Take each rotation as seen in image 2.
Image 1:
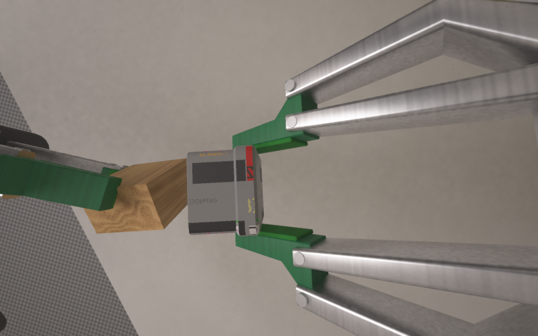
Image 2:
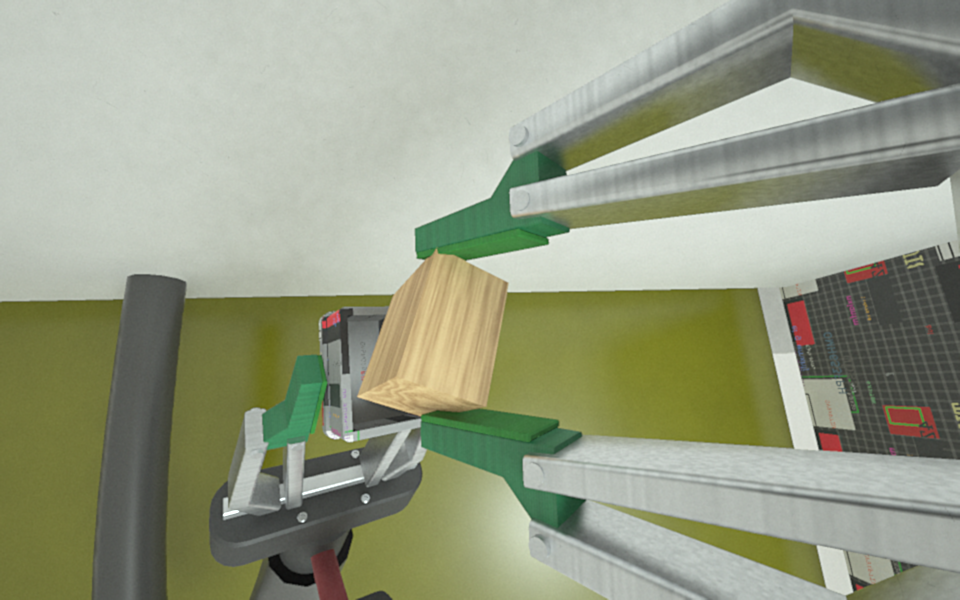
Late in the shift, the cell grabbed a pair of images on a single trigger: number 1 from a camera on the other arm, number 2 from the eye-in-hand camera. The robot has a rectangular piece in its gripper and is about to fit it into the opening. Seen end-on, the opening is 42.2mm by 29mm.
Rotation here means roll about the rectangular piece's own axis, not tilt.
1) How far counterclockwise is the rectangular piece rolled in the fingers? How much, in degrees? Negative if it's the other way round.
-24
